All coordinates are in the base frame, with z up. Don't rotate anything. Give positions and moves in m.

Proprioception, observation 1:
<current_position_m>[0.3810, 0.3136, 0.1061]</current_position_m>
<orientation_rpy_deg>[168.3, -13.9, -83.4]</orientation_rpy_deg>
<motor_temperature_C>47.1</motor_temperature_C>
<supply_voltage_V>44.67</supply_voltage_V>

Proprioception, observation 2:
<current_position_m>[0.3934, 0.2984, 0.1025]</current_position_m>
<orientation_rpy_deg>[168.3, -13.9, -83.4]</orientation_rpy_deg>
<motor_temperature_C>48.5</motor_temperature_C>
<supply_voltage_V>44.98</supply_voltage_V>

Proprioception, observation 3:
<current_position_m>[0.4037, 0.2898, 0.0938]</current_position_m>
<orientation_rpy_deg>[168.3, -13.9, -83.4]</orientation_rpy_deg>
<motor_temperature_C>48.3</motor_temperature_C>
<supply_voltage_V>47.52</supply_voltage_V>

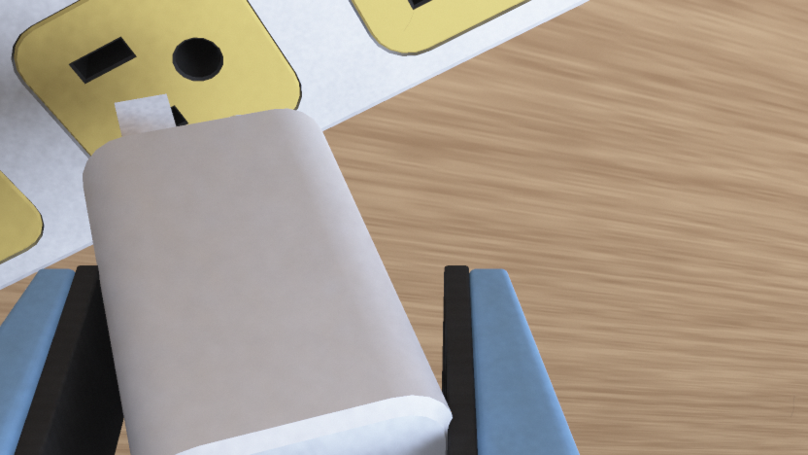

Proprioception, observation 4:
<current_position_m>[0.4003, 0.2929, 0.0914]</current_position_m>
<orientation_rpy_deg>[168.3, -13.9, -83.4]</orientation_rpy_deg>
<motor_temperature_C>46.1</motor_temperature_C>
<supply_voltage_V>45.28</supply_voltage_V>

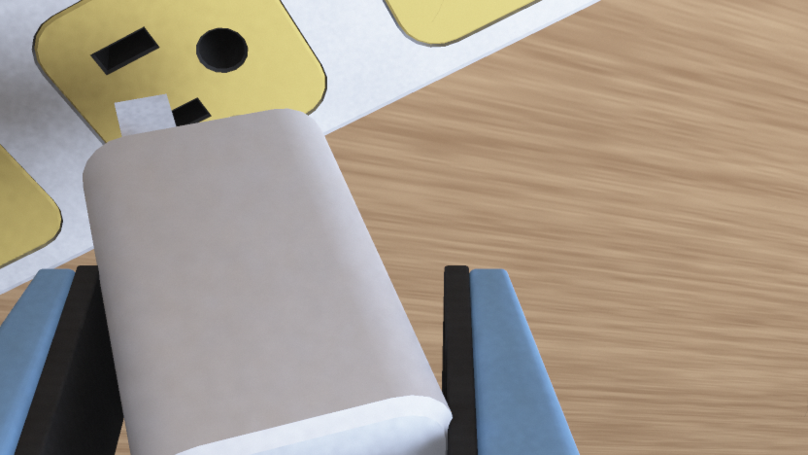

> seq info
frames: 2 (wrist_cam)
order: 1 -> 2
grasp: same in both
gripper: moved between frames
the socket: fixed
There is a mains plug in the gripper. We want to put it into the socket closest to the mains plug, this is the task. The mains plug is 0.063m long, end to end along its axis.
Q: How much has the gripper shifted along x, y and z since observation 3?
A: [-0.0034, 0.0031, -0.0024]
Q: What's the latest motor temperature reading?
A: 46.1 C
